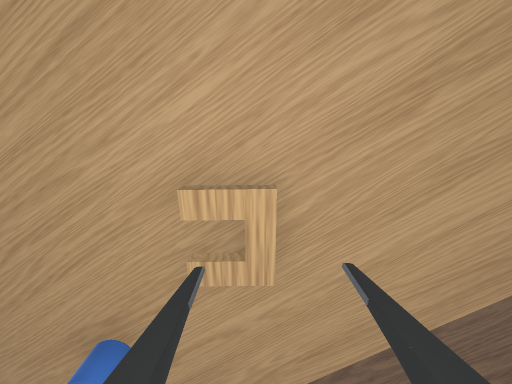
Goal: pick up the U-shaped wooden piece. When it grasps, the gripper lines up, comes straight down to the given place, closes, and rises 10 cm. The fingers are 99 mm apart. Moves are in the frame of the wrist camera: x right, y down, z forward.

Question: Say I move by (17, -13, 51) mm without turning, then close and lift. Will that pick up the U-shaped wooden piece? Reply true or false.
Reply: true
